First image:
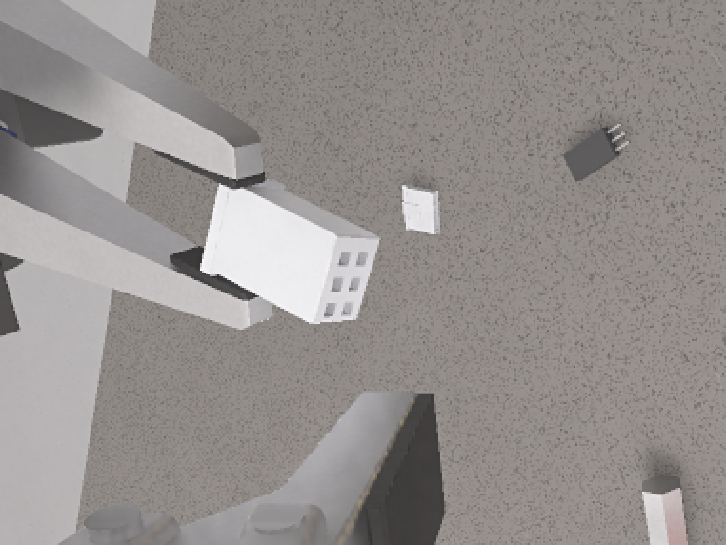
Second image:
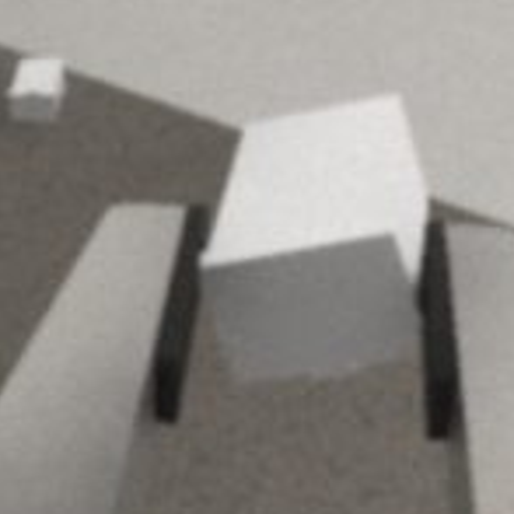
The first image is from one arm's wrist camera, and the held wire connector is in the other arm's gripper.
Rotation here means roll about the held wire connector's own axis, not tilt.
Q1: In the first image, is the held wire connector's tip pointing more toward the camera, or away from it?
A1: toward

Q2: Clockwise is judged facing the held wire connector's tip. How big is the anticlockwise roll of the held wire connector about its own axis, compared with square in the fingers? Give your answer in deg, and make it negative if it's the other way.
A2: -19

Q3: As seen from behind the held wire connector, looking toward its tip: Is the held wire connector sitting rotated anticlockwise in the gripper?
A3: yes
